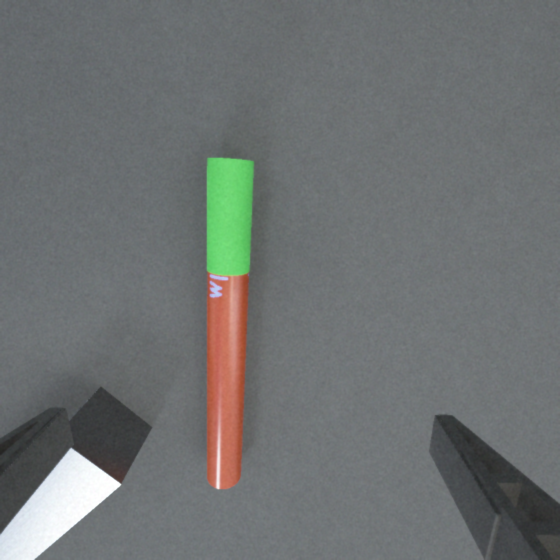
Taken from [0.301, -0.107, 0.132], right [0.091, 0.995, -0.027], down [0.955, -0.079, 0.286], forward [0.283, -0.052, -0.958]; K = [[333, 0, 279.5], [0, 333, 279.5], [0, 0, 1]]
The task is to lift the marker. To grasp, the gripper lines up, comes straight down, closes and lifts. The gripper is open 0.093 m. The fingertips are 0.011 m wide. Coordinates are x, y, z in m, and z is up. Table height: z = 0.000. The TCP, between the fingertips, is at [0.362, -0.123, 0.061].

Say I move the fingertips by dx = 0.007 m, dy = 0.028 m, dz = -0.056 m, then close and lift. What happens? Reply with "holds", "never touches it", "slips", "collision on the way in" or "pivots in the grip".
collision on the way in

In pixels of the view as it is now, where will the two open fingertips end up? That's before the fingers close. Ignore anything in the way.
[222, 342] and [445, 345]

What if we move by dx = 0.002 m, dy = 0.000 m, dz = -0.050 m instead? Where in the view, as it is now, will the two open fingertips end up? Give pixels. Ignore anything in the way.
[148, 344] and [379, 347]

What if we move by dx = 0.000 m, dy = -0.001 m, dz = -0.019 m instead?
[105, 383] and [402, 388]

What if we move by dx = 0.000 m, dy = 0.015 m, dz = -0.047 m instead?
[182, 340] and [421, 343]
